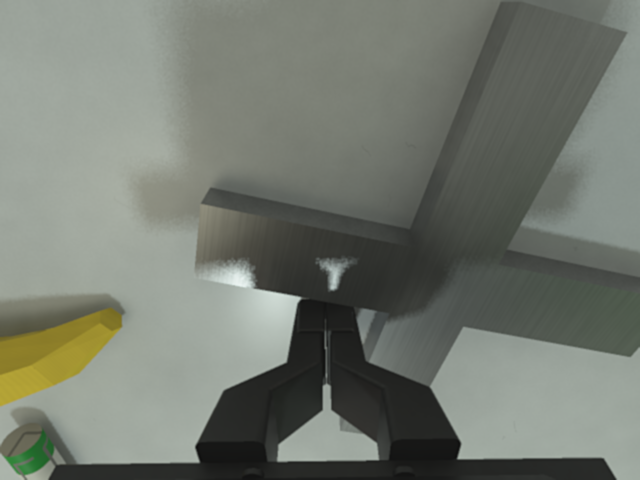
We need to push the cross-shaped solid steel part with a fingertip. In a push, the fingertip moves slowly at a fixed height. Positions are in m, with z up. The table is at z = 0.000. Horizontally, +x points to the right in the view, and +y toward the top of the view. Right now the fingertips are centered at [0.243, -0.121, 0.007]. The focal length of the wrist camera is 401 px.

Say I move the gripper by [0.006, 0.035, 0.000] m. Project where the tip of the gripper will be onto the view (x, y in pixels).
[346, 244]

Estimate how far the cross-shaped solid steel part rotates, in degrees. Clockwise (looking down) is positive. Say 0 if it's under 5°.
21

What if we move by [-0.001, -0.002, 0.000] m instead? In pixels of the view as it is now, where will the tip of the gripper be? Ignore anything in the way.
[323, 330]

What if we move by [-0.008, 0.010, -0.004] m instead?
[304, 298]
